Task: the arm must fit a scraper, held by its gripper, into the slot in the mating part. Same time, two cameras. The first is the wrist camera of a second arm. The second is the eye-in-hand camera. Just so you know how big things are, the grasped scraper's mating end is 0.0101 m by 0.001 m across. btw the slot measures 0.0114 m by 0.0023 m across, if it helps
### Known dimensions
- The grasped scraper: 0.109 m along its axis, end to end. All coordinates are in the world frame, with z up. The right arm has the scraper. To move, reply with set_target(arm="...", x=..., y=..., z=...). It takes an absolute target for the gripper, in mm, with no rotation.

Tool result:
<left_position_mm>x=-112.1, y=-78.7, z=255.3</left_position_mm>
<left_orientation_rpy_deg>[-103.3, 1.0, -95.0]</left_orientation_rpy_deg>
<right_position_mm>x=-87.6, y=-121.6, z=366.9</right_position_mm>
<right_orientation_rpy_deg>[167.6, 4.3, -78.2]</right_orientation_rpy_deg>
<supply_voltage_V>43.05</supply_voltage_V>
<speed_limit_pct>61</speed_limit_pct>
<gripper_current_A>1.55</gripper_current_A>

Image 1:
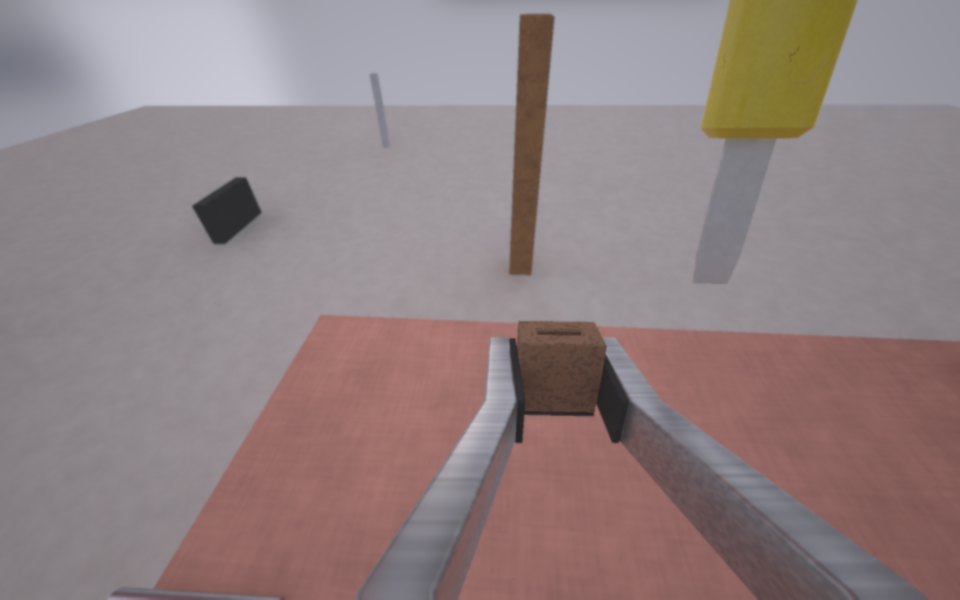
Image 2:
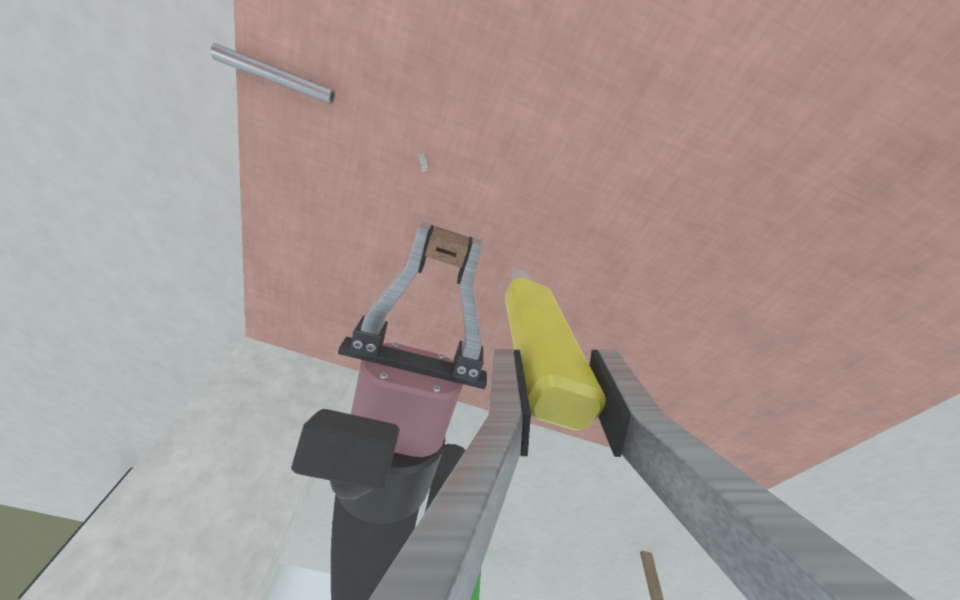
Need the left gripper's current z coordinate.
255.3
